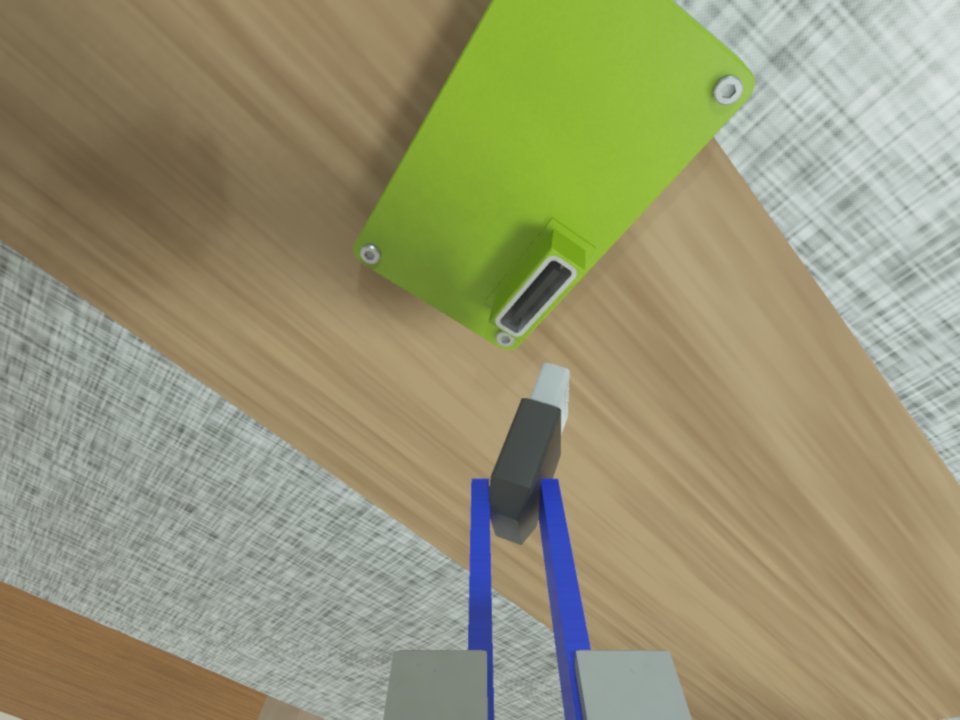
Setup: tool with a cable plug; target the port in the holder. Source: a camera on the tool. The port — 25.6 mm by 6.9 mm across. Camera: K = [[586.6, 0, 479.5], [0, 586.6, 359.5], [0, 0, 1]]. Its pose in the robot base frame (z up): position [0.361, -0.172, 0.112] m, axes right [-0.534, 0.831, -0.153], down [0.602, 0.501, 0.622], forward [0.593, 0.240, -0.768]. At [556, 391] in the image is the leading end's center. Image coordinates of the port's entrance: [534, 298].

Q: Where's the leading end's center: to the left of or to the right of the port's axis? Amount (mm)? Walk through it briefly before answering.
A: Leading end at [556, 391], port at [534, 298]
Gap along the axis ≈ 25.0 mm
Pushed straight in, it lands at [561, 332]
Its miss has a component of 30.4 px to the right
Scale that way ≈ 3.64 px/mm
Offset = 30.4 / 3.64 = 8.4 mm
Answer: Right, 8.4 mm
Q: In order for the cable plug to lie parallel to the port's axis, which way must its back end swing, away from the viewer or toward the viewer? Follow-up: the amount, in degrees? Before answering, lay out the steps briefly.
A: If it were straight, the cable plug would be seen about 42° from end-on
It's seen about 62° from end-on
Its back end leans 62 - 42 = 20° away from the viewer, so its leading end points toward the viewer
Answer: Toward, 20°
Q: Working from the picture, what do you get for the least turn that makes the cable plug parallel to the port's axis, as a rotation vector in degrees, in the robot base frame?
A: [-1, -24, 0]
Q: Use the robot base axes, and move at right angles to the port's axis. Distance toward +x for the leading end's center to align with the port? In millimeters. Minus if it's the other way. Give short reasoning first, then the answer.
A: Move to the right ≈ -8.3 mm, along [-0.52, 0.85, 0.00]
Move away from the viewer ≈ -10.3 mm, along [0.85, 0.52, 0.00]
x: -8.3 × -0.52 + -10.3 × 0.85 = -4.4 mm
Answer: -4.4
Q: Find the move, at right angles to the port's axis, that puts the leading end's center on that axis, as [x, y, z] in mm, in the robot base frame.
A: [-4.4, -12.5, 0.0]
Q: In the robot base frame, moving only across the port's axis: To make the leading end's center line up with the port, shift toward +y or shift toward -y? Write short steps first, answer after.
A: Move to the right ≈ -8.3 mm, along [-0.52, 0.85, 0.00]
Move away from the viewer ≈ -10.3 mm, along [0.85, 0.52, 0.00]
y: -8.3 × 0.85 + -10.3 × 0.52 = -12.4 mm
Answer: -y
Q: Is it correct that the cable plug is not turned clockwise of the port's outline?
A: Yes
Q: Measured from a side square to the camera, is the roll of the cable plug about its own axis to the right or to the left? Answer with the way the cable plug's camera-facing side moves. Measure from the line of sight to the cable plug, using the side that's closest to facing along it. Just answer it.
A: Left
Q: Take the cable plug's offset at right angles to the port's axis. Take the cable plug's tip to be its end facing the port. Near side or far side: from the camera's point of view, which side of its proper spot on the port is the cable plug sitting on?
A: Far side
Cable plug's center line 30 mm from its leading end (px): [515, 502]
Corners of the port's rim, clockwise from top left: [552, 258], [573, 272], [517, 334], [497, 322]
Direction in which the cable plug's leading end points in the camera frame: [0.37, -0.81, 0.46]
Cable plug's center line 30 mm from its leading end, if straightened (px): [548, 486]
